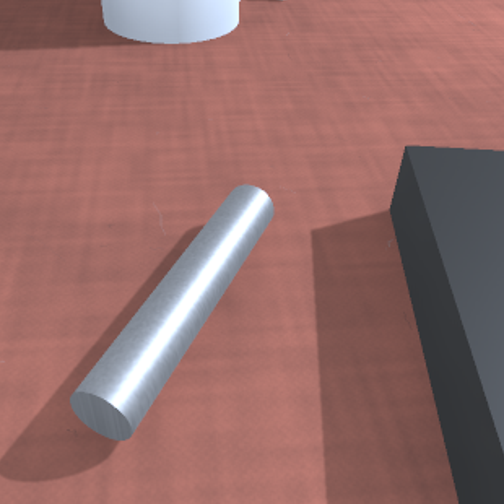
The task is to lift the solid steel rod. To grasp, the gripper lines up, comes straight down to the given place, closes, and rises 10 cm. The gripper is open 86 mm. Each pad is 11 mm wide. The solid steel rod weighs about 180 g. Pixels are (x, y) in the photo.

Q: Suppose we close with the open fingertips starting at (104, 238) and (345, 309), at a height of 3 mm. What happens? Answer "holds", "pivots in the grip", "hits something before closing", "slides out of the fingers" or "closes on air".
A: holds
